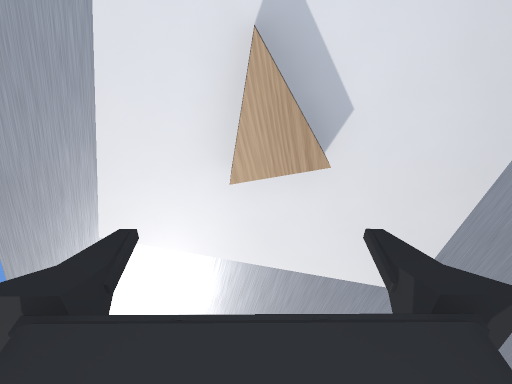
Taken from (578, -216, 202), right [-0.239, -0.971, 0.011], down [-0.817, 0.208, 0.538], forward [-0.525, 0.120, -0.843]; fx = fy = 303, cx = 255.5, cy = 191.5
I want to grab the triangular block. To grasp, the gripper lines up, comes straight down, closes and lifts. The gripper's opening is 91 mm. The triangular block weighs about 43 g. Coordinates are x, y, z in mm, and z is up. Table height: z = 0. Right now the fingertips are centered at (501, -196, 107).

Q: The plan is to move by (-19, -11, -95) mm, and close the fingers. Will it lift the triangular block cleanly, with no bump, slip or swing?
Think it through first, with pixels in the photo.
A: Open fingertips: (208, 160) and (339, 161)
Their height above the table: 13 mm
Way in: clear.
The fingers overlap it by 10 mm from their tips.
Width at the pads: 66 mm
Once gripped, the pads press on it about 5° from head-on.
Weight: about 43 g
Center of mass: (271, 128), 26 mm horizontally from the middle of where it's gripped
The pads can hold that.
Answer: Yes.
